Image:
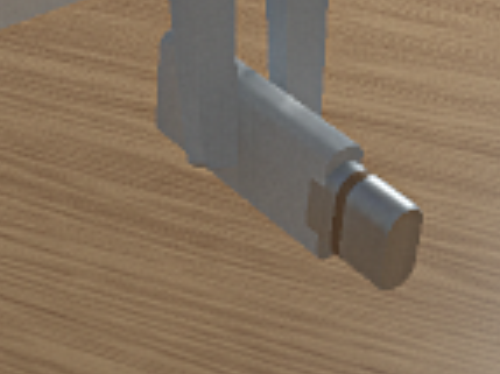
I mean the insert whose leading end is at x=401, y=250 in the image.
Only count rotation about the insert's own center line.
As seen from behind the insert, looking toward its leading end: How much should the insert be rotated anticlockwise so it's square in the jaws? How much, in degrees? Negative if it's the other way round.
16.8
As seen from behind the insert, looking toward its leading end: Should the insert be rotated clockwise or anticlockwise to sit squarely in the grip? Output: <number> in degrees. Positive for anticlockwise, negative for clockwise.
16.8
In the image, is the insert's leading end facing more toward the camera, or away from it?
Toward
